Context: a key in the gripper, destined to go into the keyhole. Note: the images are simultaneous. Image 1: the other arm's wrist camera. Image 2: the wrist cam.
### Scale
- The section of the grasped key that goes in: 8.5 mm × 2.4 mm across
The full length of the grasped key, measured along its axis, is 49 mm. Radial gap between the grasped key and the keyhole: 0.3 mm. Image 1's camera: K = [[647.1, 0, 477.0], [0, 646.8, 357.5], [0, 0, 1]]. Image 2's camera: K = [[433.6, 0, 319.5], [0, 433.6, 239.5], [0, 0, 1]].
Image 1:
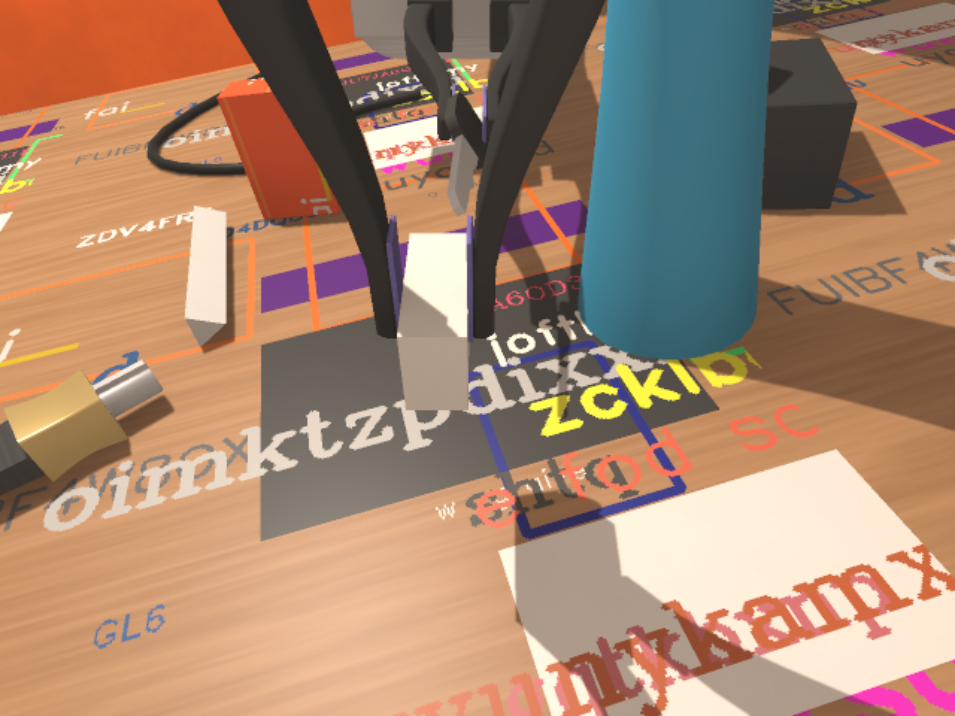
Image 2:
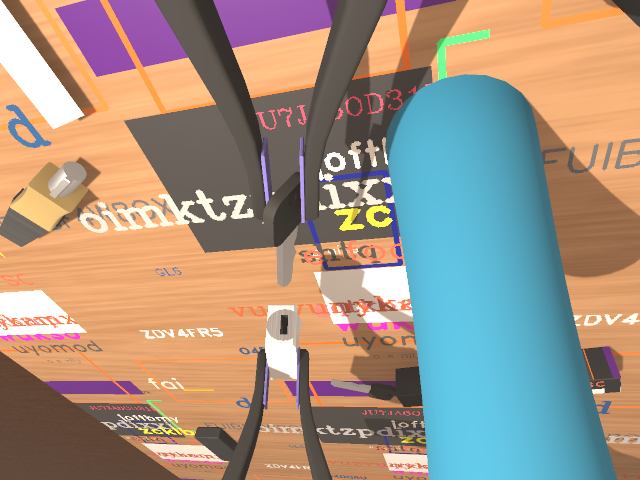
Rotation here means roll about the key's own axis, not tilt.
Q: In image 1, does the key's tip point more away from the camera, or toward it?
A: Toward
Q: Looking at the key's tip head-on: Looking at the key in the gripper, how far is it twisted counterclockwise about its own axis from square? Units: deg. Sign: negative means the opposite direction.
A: 32
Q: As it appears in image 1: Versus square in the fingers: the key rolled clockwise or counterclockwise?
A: Counterclockwise
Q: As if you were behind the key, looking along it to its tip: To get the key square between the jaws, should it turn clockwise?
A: No
